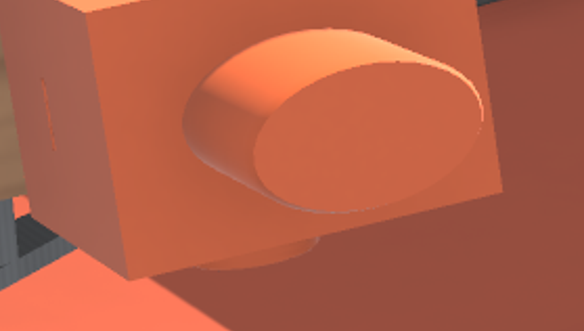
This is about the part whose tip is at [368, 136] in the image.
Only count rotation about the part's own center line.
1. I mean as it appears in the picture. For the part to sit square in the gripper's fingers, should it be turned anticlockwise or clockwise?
Clockwise
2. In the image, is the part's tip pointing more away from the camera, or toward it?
Toward
